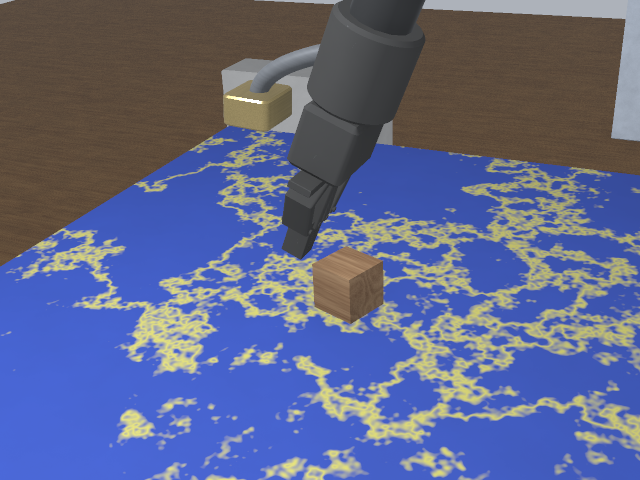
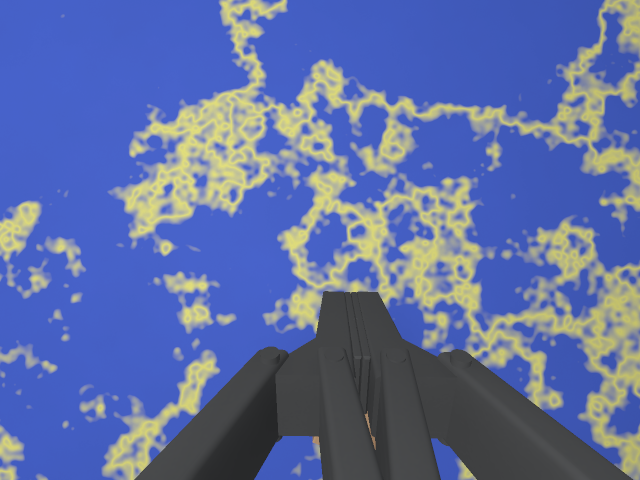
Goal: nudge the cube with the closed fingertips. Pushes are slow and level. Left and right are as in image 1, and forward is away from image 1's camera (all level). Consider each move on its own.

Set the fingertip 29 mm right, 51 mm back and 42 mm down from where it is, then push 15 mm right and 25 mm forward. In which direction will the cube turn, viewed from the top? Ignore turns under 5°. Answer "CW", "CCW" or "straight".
CCW

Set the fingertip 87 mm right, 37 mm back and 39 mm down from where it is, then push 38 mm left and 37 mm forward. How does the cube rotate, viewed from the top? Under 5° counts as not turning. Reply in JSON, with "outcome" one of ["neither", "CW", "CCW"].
{"outcome": "CCW"}

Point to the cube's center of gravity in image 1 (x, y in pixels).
[348, 284]
